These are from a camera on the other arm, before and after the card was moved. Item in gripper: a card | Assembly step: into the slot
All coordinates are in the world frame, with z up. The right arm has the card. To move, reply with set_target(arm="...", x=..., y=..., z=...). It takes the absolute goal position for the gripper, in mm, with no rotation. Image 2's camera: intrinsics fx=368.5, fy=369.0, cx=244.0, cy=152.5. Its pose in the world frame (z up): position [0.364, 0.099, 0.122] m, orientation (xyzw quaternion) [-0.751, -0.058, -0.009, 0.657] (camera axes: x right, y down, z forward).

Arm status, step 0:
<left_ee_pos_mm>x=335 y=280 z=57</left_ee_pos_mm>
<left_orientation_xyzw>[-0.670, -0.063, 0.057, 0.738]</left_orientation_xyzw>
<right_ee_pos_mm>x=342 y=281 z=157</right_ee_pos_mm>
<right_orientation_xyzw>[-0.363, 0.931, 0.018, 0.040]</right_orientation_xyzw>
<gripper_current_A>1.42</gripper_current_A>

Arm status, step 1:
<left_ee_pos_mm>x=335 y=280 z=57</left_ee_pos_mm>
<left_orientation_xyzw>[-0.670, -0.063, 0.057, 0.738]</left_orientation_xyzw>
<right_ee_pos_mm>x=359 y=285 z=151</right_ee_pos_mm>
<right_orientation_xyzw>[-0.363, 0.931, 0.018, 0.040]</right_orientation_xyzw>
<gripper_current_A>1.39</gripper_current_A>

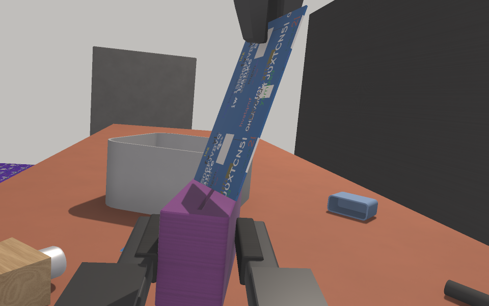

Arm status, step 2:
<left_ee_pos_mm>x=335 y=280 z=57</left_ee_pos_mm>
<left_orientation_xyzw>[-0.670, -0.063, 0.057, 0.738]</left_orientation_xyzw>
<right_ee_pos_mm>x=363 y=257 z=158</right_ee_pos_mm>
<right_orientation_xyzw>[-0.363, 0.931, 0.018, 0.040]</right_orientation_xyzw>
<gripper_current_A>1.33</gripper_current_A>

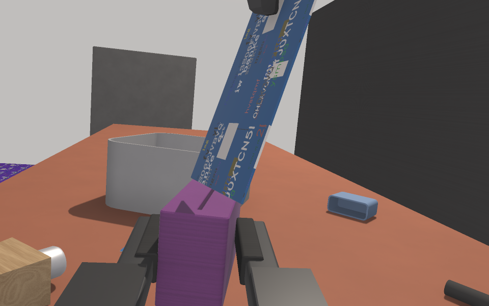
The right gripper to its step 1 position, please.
set_target(arm="right", x=359, y=285, z=151)

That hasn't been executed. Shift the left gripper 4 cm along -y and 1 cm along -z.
set_target(arm="left", x=335, y=240, z=47)
